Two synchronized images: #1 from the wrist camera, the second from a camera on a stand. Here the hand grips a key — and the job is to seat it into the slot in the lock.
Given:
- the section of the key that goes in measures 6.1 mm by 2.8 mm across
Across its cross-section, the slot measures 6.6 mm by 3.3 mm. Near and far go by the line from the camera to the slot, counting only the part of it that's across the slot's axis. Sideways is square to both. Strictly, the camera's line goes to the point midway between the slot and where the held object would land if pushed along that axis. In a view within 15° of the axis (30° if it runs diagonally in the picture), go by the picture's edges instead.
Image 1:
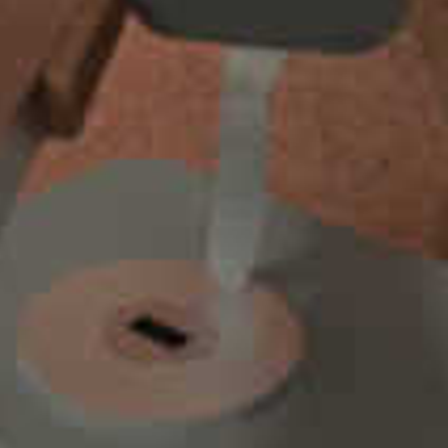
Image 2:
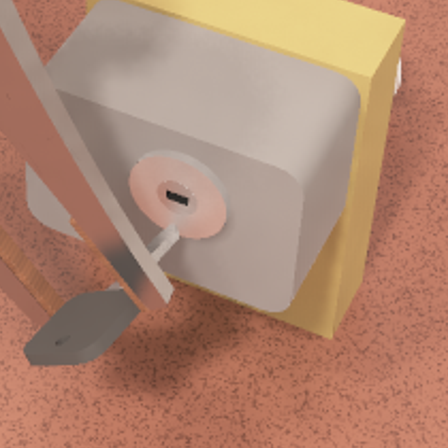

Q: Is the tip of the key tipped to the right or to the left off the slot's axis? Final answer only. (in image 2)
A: Right
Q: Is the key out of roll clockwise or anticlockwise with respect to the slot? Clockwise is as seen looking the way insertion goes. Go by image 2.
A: Anticlockwise
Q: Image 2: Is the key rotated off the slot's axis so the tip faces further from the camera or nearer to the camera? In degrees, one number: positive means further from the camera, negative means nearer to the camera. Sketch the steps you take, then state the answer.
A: Tip at (174, 228)
50 mm back along its center line: (70, 341)
If it were straight, that would be at (89, 357)
The difference has a component of 1.6 px nearer to the camera
At about 2.2 px/mm, that's 1.6 / 2.2 = 0.7 mm
Its tail end leans asin(0.7 / 50) = 1° that way, so its tip points further from the camera
Answer: 1
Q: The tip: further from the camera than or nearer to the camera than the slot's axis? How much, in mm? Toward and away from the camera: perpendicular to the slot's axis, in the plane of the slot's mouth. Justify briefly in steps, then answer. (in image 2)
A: Image 2: tip at (174, 228), slot at (177, 198)
Image 1: tip at (232, 284), slot at (160, 332)
Let g be the gap along the axis, d the offset away from image 2's camera, and s the offset to the right in image 2
s ≈ 3.9 mm
In image 2 it looks 7.3 mm out along the axis: 0.77 g + 0.64 d = 7.3
In image 1 it looks 7.8 mm across the axis (right is positive): 0.87 d - 0.49 s = 7.8
Solving: g = 0.2 mm, d = 11.2 mm
Answer: Further, 11.2 mm
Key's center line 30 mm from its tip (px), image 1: (259, 46)
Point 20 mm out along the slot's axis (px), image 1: (161, 163)
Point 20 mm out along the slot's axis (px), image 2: (144, 247)
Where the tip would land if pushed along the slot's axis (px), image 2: (175, 227)
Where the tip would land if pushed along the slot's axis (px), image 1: (232, 286)
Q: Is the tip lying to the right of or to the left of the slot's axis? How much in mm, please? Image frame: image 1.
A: Right, 7.4 mm
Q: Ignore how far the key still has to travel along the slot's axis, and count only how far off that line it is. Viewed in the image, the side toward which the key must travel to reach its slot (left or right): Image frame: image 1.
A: Left
